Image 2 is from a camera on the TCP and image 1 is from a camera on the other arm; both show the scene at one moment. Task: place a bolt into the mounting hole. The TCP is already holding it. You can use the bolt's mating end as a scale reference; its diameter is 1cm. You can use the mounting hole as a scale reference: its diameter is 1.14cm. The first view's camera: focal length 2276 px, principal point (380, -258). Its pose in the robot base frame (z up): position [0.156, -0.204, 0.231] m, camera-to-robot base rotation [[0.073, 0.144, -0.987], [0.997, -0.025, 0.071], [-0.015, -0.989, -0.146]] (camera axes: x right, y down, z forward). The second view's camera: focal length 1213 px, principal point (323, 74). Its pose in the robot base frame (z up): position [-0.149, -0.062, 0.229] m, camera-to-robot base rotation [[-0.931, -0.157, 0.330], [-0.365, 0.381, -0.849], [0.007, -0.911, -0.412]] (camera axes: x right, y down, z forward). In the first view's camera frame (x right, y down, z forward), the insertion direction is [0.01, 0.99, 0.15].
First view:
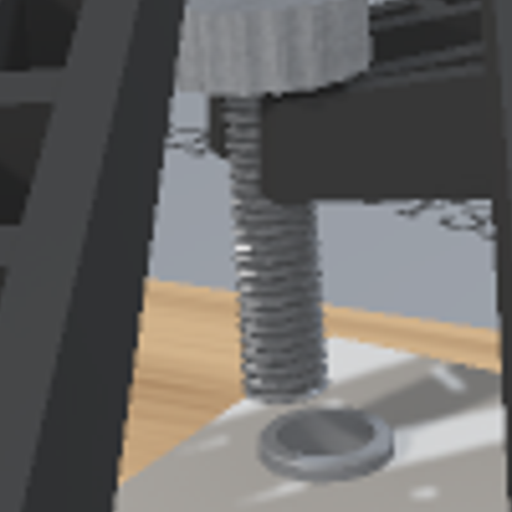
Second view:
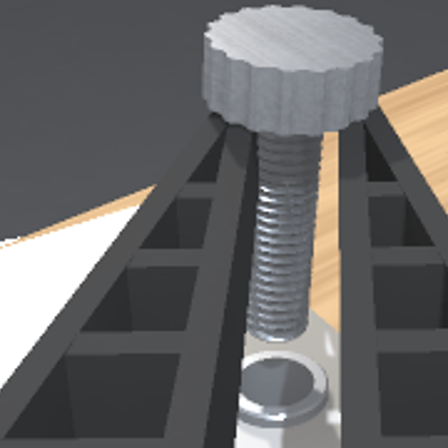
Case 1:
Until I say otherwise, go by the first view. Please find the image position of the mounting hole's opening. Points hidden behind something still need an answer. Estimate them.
(326, 434)
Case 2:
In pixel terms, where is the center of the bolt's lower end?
(286, 389)
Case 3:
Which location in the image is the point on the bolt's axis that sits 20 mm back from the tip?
(274, 217)
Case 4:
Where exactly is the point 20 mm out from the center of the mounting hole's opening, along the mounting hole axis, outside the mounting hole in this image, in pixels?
(322, 267)
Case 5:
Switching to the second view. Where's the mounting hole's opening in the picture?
(275, 381)
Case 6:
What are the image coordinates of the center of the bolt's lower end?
(275, 324)
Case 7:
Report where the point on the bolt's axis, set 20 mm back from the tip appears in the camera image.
(283, 206)
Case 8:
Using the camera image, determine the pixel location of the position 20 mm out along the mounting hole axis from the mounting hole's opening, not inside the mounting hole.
(274, 266)
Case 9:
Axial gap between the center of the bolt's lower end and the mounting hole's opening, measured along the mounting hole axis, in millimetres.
6.6 mm
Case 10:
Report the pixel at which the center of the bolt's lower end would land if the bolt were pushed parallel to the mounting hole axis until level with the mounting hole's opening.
(275, 360)
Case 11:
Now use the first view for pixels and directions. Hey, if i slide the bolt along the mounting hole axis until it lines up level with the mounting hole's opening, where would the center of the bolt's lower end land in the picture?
(287, 444)
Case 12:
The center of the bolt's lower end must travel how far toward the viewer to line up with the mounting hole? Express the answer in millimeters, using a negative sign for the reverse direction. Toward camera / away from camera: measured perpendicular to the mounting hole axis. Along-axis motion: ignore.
-2.2
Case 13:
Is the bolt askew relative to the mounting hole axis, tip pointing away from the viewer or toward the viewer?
toward
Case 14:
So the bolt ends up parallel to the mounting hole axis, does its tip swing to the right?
no
